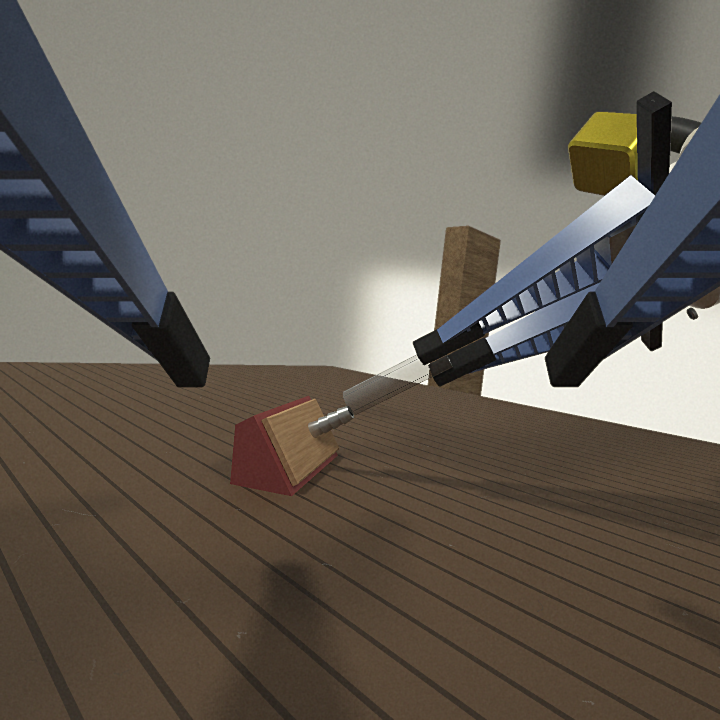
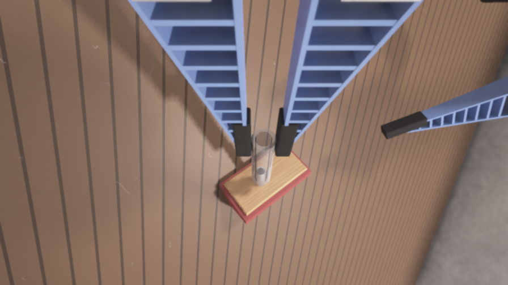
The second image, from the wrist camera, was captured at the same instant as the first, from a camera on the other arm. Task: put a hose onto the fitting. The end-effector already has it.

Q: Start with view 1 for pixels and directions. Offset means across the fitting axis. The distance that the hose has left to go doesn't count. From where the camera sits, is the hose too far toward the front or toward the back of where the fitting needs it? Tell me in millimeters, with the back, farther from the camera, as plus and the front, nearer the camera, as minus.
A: +2.8 mm

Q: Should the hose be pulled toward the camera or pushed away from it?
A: pulled

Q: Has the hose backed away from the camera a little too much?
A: Yes

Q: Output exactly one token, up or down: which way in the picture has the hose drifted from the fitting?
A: up

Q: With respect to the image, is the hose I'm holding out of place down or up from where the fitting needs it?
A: up
